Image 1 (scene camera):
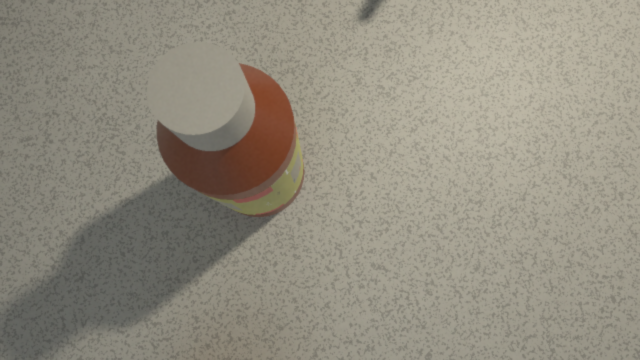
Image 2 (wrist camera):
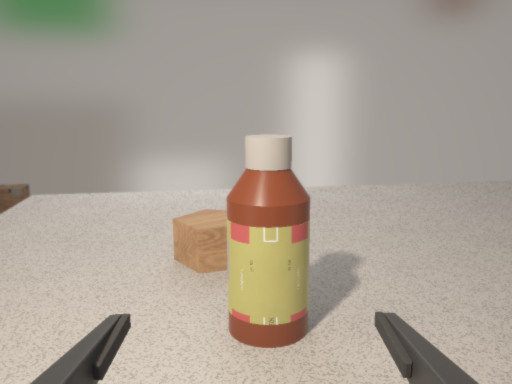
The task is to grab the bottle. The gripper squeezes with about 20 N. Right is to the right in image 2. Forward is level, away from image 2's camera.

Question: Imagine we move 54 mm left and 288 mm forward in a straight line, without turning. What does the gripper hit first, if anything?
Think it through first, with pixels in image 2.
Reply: Path of the gripper's tip: (252, 318) to (195, 169)
Height above the table: 84 mm to 84 mm
After 133 mm, a finger hits the bottle at (273, 207).
Answer: The bottle
